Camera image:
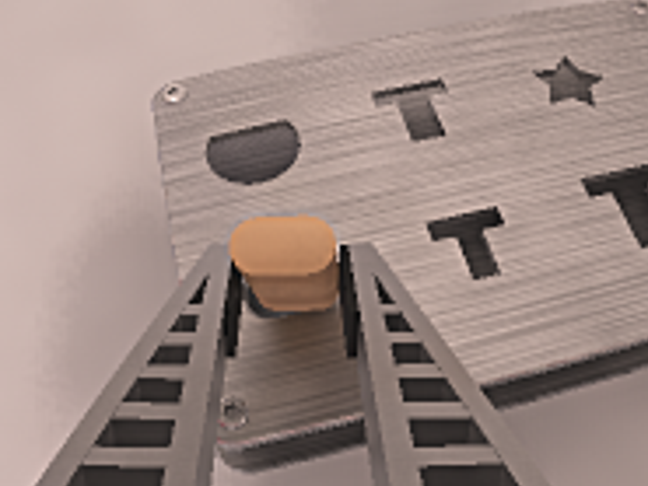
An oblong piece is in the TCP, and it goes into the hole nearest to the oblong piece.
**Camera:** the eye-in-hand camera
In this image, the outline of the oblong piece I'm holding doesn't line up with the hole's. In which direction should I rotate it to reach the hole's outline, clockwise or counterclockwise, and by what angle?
Counterclockwise, 13°.
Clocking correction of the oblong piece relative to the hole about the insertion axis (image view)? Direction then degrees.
CCW 13 deg
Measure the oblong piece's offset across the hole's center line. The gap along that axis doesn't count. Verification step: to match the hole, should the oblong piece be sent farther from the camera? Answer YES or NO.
YES
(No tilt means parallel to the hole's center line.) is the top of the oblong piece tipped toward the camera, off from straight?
yes
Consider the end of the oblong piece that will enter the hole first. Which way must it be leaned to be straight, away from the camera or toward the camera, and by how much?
Toward the camera, 19°
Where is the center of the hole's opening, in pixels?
[287, 288]
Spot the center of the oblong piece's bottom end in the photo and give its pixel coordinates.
[298, 286]
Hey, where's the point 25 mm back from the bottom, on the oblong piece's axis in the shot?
[285, 253]
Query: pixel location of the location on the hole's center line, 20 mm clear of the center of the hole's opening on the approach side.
[275, 226]
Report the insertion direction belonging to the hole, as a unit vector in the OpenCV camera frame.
[0.07, 0.53, 0.85]
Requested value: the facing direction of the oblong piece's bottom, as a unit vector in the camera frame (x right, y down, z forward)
[0.05, 0.21, 0.98]
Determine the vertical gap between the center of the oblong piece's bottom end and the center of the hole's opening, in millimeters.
2.7 mm
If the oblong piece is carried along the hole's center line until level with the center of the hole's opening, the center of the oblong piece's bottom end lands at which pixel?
[299, 294]
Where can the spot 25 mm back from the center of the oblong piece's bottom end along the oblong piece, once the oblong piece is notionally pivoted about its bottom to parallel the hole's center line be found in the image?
[283, 203]
